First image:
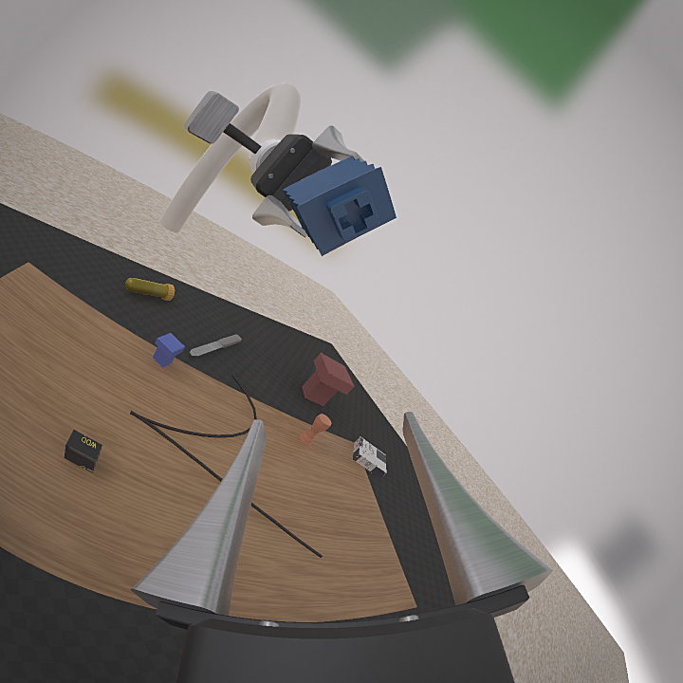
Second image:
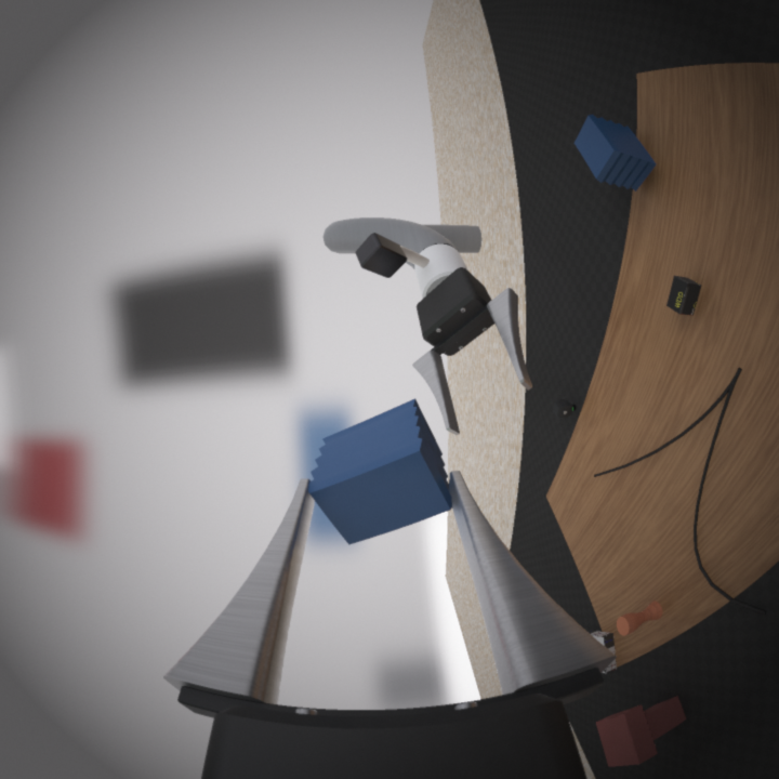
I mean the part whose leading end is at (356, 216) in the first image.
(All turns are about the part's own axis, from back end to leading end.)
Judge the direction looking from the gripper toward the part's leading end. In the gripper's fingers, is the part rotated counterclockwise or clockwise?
Counterclockwise
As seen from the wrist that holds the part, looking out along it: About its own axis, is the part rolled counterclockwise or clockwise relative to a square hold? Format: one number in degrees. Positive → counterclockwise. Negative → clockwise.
23
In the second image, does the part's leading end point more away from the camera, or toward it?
Away
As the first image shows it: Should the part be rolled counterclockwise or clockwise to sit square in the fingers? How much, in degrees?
23 degrees counterclockwise
